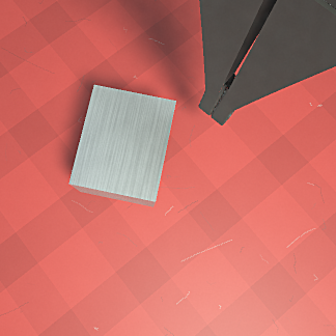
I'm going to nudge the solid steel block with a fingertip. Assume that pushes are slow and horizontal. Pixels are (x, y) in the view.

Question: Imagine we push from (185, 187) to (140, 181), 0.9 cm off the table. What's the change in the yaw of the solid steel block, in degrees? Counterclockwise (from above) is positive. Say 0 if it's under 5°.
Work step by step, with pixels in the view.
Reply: In the view, it goes mostly left.
The center of mass is at (125, 149).
The push's line passes below the center of mass.
Pushing left, below the center of mass, turns it clockwise.
Answer: -24
